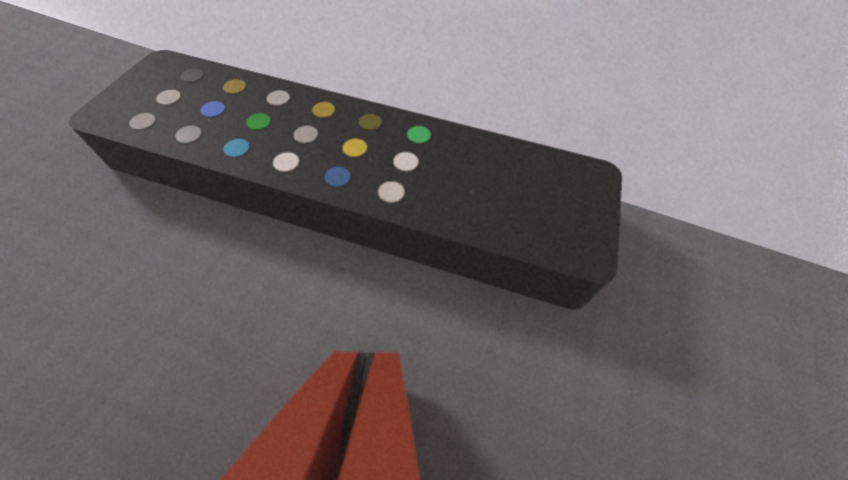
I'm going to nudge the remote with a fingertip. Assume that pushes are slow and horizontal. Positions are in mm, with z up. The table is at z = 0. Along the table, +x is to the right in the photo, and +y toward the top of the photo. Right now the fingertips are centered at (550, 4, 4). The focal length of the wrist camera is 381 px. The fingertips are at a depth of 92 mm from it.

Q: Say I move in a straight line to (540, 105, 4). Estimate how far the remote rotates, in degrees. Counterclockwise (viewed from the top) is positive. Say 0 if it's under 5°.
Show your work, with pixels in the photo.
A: The push goes from (367, 368) to (362, 97).
In the photo, it goes mostly up.
The center of mass is at (346, 164). Projected to the push's height, it's at (348, 174).
The push's line passes right of the center of mass.
Pushing up, right of the center of mass, turns it counterclockwise.
Answer: 31
